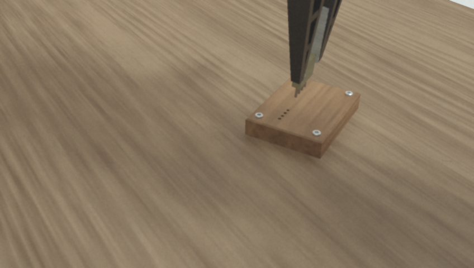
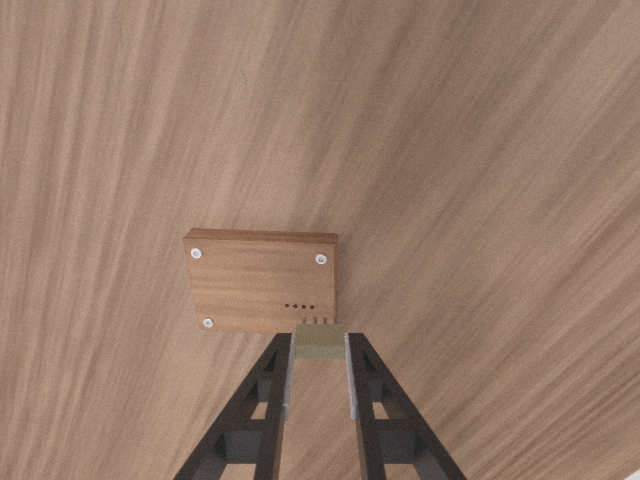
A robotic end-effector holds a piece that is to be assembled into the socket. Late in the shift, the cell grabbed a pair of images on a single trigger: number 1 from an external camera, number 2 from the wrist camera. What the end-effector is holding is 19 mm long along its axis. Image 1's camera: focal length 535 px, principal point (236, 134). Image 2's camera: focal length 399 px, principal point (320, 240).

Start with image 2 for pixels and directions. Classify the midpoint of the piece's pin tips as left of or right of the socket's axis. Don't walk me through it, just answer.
right
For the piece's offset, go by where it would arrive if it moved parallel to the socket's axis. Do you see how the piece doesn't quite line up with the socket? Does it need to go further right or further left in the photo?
It needs to go further left.
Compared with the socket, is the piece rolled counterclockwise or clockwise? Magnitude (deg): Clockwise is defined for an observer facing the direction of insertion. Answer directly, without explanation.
0°
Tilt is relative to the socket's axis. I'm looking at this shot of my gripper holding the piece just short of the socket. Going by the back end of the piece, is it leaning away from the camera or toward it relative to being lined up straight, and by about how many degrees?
Toward the camera, 8°
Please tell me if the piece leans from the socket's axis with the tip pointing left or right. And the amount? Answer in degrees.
5° left
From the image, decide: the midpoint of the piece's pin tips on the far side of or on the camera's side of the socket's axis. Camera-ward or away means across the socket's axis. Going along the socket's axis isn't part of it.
camera's side
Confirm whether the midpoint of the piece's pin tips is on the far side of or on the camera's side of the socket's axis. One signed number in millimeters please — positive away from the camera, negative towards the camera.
-15
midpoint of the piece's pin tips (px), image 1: (300, 91)
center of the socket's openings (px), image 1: (283, 114)
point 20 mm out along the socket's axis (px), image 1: (286, 82)
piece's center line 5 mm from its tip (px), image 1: (301, 83)
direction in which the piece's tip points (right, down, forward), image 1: [-0.06, 0.73, 0.68]
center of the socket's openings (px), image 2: (299, 306)
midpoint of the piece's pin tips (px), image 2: (319, 318)
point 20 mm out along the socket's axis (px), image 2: (290, 339)
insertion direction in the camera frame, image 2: [0.11, -0.44, 0.89]
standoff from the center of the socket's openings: 24 mm
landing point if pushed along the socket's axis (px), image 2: (326, 281)
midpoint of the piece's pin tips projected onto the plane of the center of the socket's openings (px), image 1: (296, 130)
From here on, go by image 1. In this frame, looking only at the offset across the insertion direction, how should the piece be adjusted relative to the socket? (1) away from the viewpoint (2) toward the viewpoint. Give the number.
1
